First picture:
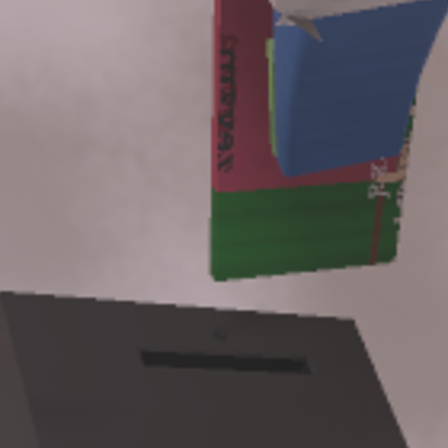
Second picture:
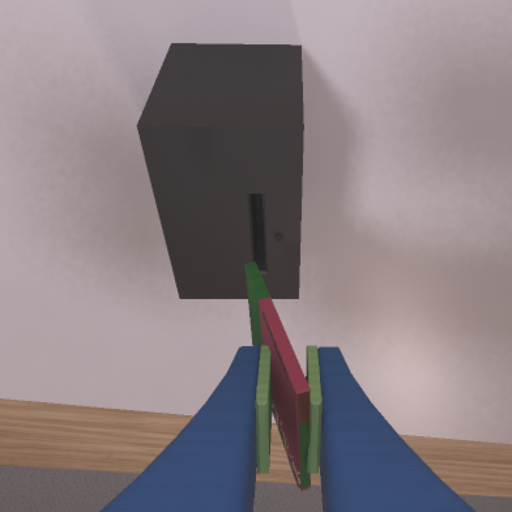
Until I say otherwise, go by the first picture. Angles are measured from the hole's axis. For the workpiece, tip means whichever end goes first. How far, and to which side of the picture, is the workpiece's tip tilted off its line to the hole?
21° to the right
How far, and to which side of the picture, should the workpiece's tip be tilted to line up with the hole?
21° to the left
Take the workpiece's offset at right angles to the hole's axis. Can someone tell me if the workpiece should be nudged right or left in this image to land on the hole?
It should be nudged left.
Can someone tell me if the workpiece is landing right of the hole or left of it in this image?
It's landing right of it.
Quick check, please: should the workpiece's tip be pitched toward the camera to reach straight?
No
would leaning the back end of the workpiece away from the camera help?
no
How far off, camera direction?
2.1 mm too far from the camera.
